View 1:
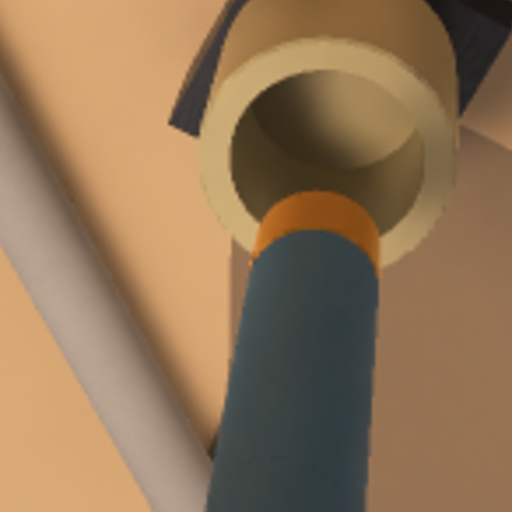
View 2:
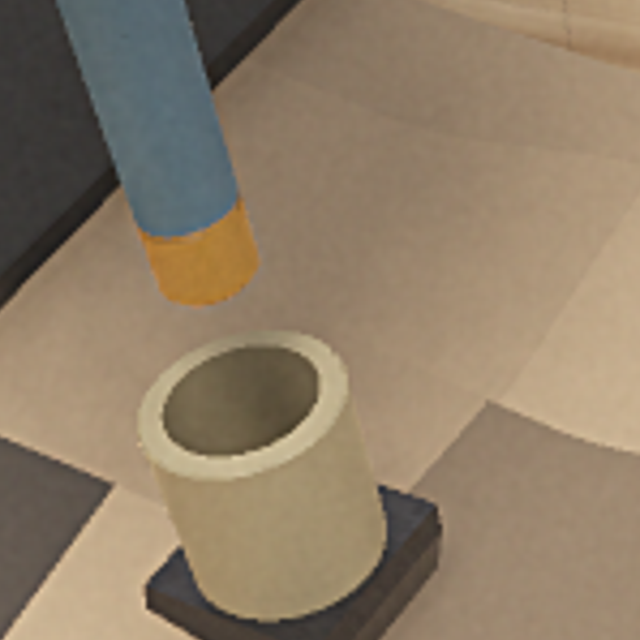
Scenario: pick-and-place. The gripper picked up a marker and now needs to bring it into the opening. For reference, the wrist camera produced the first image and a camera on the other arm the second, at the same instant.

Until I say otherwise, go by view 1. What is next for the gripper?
It's lined up and straight, so guide it straight in.
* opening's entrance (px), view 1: (327, 162)
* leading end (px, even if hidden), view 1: (318, 244)
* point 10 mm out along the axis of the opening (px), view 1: (321, 202)
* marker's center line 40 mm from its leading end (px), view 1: (291, 465)
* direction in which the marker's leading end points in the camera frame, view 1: [0.01, -0.43, 0.90]
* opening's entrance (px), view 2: (240, 399)
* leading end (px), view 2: (210, 278)
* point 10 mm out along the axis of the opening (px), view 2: (217, 331)
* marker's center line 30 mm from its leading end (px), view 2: (126, 19)
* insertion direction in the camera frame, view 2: [0.24, 0.62, 0.75]
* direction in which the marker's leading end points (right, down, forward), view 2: [0.24, 0.62, 0.75]
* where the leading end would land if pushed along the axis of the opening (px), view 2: (249, 398)
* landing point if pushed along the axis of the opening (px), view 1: (328, 172)
